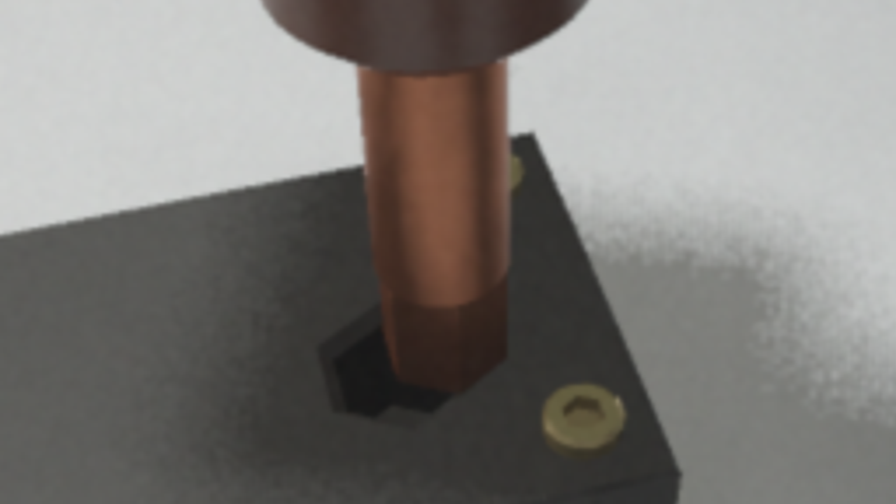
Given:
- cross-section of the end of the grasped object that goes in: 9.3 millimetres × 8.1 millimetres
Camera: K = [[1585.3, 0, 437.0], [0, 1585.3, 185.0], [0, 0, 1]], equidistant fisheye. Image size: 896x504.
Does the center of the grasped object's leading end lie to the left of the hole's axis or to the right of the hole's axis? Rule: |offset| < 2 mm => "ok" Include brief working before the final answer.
Tip at (445, 350), hole at (398, 364)
Gap along the axis ≈ 0.6 mm
Pushed straight in, it lands at (446, 355)
Its miss has a component of 48.4 px to the right
Scale that way ≈ 13.75 px/mm
Offset = 48.4 / 13.75 = 3.5 mm
So: Right
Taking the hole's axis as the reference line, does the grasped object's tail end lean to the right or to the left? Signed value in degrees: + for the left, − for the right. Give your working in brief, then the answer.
Tip at (445, 350)
30 mm back along its center line: (429, 23)
If it were straight, that would be at (429, 23)
The difference has a component of 0.0 px to the left
At about 16.82 px/mm, that's 0.0 / 16.82 = 0.0 mm
Its tail end leans asin(0.0 / 30) = 0° that way
So: 0
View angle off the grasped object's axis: 40°
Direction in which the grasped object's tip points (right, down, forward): [0.04, 0.72, 0.69]
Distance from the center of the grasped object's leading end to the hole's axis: 3.6 mm
